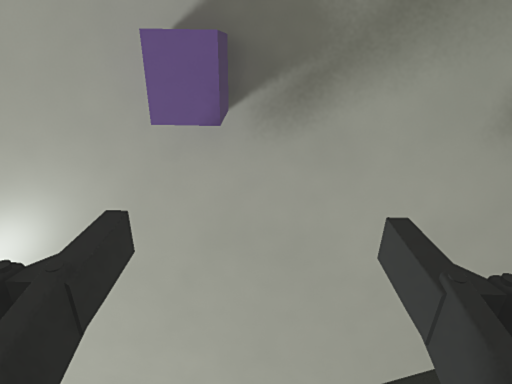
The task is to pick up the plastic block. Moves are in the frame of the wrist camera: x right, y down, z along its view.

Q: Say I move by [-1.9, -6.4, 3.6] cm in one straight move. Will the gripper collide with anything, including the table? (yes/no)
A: yes

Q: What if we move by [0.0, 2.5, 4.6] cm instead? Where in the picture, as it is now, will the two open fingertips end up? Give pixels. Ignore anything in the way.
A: [163, 266] and [348, 271]

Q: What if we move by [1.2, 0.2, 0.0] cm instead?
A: [159, 237] and [409, 244]

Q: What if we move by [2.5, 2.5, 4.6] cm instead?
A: [207, 266] and [392, 271]

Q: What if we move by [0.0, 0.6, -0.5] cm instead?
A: [126, 249] and [386, 256]

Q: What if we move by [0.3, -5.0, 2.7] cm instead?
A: [158, 125] and [365, 130]

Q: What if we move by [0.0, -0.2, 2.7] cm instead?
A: [152, 222] and [360, 227]
